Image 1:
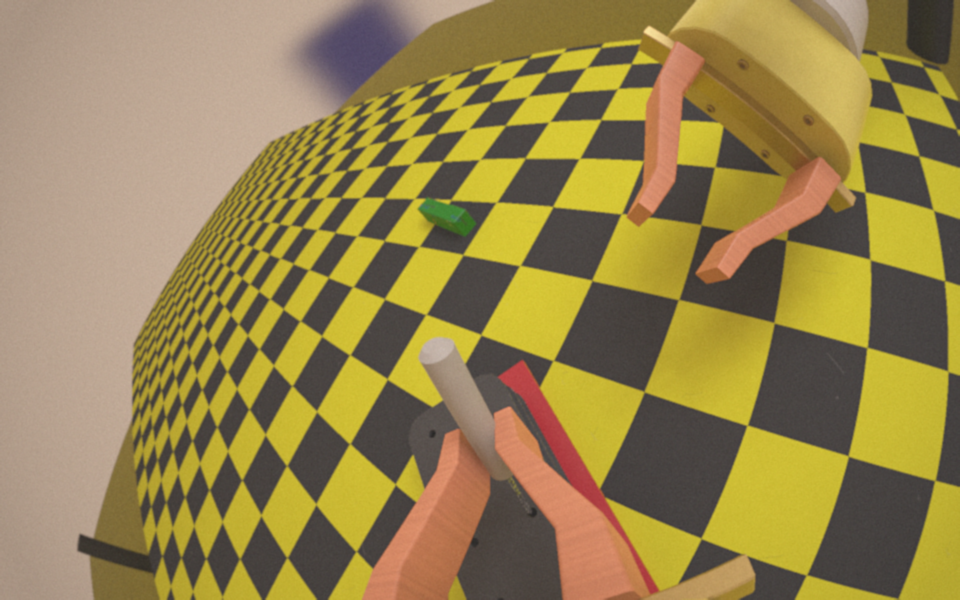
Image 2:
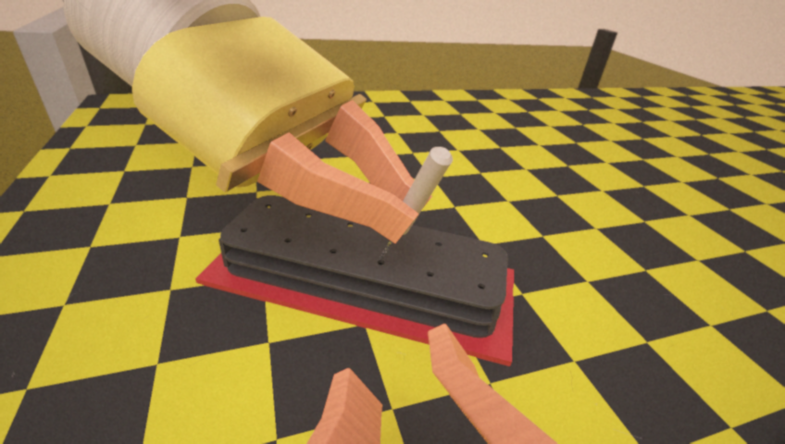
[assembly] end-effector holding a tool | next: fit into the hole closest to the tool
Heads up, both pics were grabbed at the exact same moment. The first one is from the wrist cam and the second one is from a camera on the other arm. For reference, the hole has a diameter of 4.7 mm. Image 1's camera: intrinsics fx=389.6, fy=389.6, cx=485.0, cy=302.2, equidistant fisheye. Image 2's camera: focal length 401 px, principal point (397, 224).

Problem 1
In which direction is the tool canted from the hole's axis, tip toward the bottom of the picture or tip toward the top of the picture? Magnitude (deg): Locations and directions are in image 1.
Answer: down, 23°
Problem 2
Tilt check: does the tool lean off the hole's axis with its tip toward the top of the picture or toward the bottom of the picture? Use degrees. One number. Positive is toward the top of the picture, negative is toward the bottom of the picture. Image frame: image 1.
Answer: -23
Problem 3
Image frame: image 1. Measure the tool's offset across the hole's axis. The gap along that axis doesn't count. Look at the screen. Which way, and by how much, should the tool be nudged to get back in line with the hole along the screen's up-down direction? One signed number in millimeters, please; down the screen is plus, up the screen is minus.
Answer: -0.7 mm
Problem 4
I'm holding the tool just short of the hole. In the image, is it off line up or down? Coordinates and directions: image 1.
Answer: down
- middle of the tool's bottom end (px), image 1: (531, 514)
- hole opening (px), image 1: (532, 512)
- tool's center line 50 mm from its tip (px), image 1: (493, 451)
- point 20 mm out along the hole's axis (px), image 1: (513, 509)
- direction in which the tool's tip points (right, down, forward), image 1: [0.34, 0.81, 0.47]
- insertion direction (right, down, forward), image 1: [0.47, 0.51, 0.72]
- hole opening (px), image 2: (380, 262)
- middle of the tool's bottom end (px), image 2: (379, 260)
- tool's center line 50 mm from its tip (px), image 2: (406, 215)
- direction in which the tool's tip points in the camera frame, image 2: [-0.31, 0.54, 0.78]
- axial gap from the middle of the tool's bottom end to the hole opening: 1.5 mm
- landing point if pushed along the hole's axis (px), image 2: (379, 261)
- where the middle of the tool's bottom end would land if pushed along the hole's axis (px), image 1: (532, 514)
